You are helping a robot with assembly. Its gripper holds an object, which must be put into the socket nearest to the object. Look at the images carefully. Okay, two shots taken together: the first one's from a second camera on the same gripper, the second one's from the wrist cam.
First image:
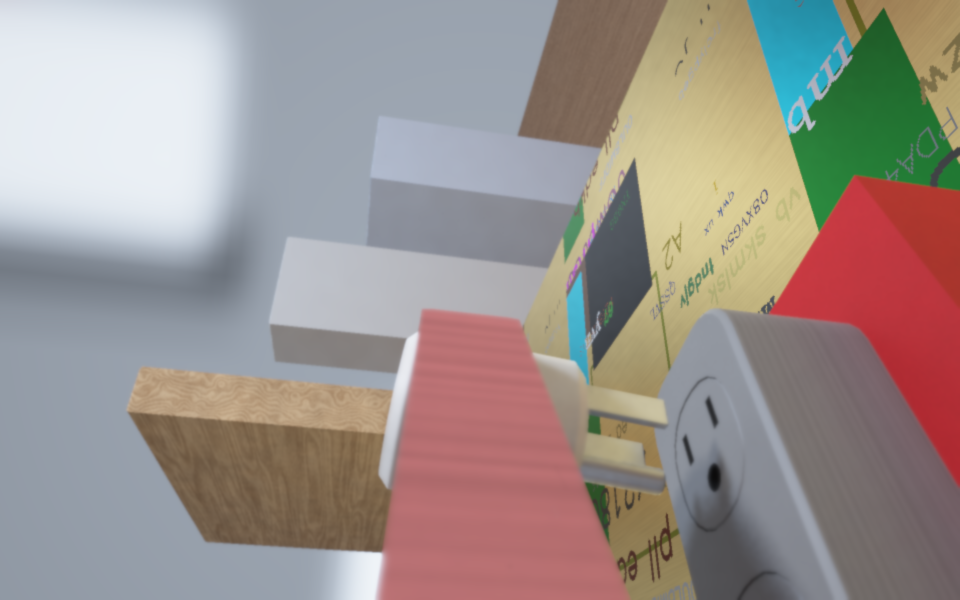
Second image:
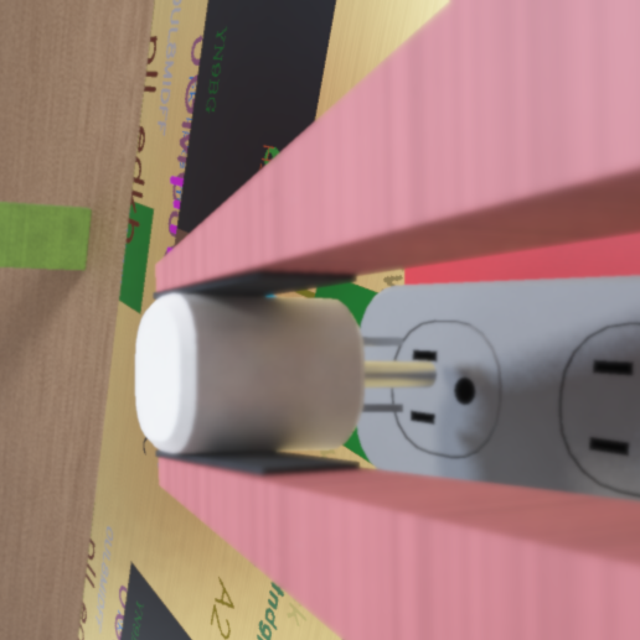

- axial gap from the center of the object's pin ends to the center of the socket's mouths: 12 mm
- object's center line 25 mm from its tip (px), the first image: [528, 432]
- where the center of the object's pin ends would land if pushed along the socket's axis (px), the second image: [460, 373]
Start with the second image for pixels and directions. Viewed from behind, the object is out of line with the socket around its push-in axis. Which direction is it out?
Counterclockwise
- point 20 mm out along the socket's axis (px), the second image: [361, 390]
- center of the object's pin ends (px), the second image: [410, 374]
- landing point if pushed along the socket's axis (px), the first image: [719, 462]
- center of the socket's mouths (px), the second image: [442, 388]
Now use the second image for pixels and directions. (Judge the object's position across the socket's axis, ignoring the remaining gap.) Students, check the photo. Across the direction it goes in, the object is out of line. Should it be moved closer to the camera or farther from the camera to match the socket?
Farther
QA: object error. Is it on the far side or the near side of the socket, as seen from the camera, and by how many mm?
Near side, 5 mm
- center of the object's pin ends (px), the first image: [657, 457]
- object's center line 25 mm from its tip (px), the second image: [290, 374]
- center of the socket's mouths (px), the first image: [706, 452]
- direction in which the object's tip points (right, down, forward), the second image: [0.96, 0.01, 0.28]
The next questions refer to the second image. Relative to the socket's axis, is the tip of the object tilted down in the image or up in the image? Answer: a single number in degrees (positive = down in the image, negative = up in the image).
1
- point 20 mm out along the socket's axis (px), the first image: [610, 443]
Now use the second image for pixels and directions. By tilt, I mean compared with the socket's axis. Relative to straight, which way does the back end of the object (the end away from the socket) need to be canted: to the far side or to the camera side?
Camera side
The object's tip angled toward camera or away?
toward
